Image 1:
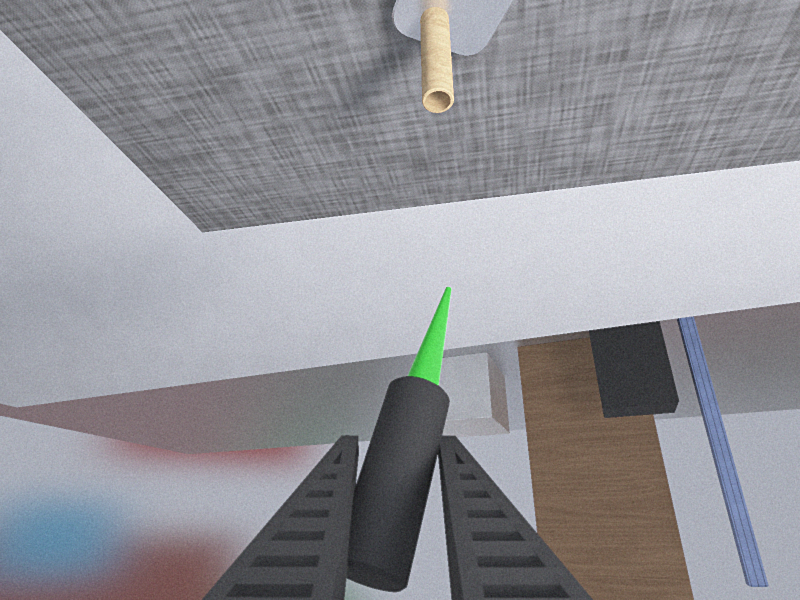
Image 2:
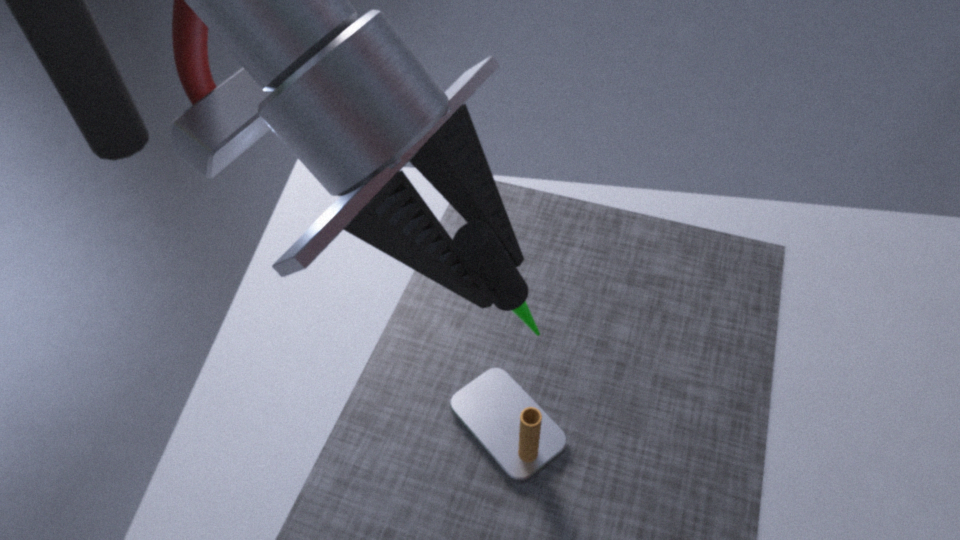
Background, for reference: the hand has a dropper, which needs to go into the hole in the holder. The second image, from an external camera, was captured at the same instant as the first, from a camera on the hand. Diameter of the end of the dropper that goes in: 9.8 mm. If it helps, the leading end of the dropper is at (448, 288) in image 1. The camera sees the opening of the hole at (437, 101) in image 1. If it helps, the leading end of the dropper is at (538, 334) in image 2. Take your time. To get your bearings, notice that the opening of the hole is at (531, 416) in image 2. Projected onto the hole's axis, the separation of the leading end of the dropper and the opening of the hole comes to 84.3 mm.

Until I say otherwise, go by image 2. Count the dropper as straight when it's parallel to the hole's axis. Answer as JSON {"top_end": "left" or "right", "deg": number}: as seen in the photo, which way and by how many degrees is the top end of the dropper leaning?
{"top_end": "left", "deg": 20}
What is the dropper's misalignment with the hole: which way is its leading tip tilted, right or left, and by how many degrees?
Right, 20 degrees
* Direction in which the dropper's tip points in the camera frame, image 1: [0.26, -0.73, 0.64]
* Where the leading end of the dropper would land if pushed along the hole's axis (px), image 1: (440, 100)
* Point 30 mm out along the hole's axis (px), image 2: (533, 390)
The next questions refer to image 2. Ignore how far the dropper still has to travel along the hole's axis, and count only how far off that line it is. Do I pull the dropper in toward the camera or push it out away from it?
Pull it in toward the camera, 1 mm.
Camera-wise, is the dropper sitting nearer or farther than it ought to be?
farther
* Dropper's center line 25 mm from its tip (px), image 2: (521, 310)
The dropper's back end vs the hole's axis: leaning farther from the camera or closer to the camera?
Closer
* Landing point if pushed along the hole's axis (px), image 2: (531, 415)
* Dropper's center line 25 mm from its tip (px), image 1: (431, 349)
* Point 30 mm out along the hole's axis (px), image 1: (440, 159)
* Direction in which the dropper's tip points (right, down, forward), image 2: [0.37, 0.52, 0.77]
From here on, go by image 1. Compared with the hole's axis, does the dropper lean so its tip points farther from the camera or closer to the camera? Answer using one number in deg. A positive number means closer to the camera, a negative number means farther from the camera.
-17
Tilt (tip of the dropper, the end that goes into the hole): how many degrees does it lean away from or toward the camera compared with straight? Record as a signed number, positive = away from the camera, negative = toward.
17°
